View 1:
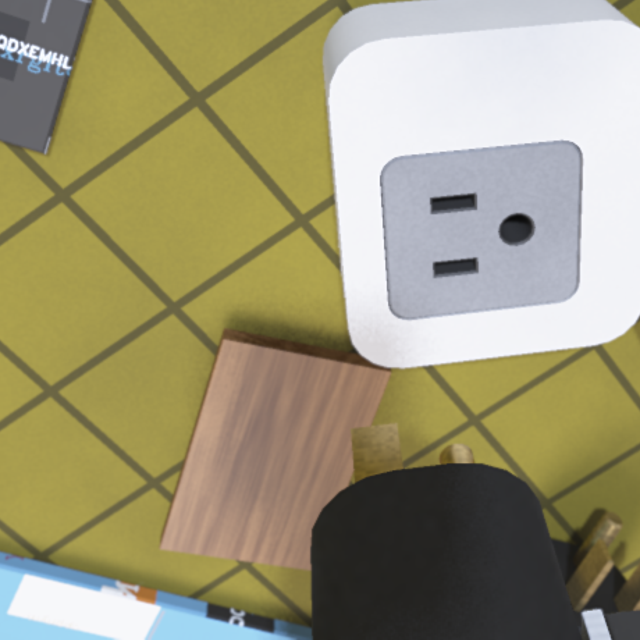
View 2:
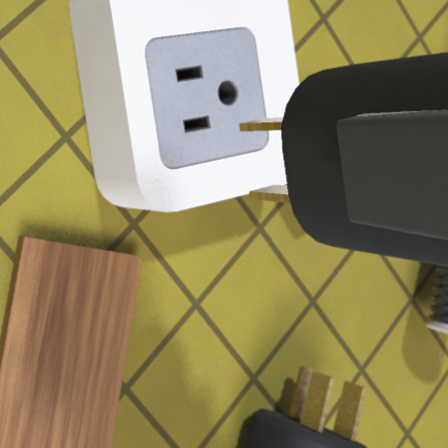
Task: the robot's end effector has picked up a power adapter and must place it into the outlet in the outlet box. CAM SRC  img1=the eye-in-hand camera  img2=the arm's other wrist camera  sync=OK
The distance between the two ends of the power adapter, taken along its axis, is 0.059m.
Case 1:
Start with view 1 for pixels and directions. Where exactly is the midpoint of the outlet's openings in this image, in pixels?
(483, 233)
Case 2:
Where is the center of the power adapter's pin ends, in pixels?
(413, 459)
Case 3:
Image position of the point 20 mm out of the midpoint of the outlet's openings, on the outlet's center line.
(509, 295)
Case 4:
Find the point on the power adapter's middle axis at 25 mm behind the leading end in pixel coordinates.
(438, 613)
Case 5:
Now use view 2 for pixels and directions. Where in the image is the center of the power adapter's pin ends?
(277, 153)
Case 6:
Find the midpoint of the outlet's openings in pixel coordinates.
(209, 96)
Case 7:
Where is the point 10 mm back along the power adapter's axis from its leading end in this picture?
(318, 153)
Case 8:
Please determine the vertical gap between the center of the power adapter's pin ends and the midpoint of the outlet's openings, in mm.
40 mm
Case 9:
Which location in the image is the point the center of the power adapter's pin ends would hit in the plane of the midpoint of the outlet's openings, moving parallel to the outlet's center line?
(156, 154)
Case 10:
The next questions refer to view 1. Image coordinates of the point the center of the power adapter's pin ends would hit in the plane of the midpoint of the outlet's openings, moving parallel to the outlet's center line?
(383, 302)
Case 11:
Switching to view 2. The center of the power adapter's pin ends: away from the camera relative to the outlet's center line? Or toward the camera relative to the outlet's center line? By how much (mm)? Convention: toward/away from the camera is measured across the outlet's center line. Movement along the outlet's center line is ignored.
toward, 17 mm
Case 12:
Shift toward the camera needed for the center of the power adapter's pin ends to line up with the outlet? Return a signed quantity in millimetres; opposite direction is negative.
-17
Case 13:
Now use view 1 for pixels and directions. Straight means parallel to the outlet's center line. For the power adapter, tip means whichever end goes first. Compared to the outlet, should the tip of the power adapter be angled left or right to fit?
Left.
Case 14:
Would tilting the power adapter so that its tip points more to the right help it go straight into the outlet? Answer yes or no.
no
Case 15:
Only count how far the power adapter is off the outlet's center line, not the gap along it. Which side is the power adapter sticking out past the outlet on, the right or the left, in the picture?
left
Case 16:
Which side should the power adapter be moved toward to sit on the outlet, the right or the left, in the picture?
right
